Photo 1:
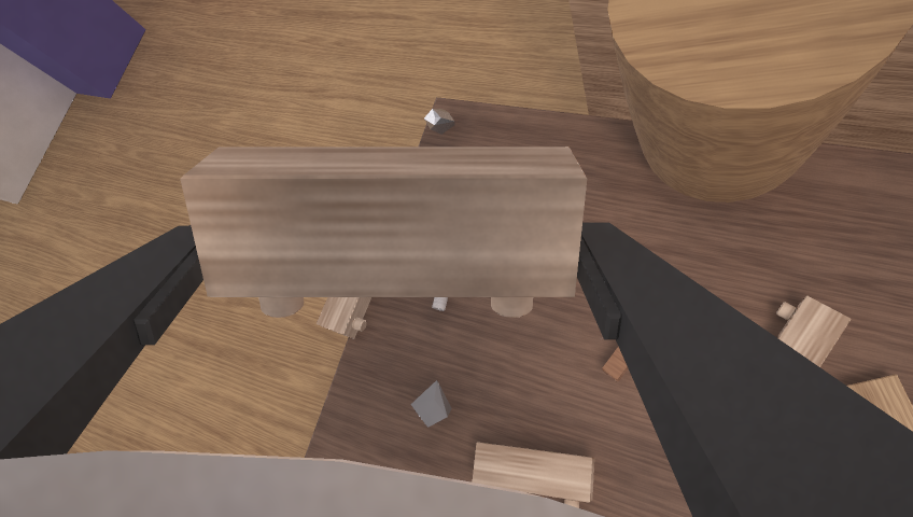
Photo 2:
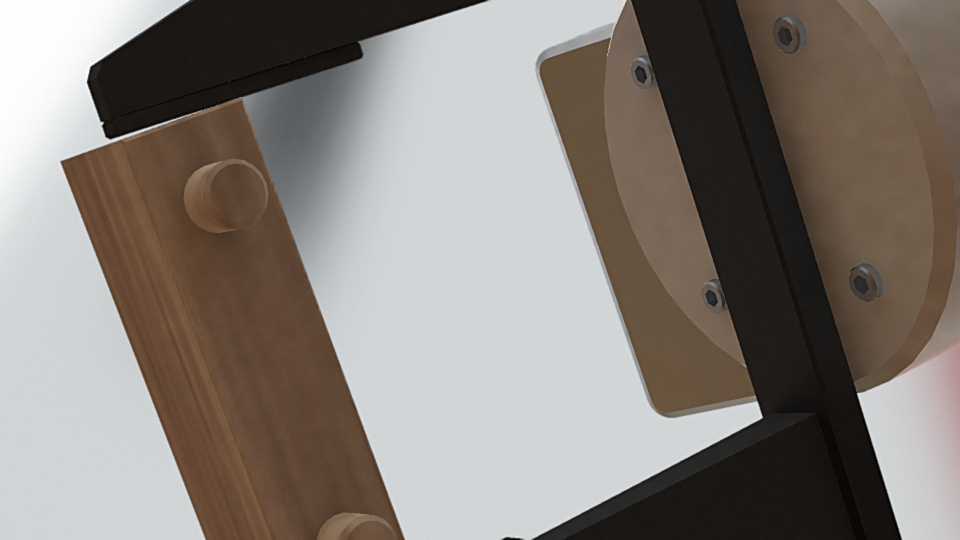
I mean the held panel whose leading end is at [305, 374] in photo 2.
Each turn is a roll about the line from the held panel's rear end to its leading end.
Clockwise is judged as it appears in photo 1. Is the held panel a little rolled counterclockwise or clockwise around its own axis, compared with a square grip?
Clockwise
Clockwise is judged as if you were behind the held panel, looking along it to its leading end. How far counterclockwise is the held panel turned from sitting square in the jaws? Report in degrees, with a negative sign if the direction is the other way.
-2
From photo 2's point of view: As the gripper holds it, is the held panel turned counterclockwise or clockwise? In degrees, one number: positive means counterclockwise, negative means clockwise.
2
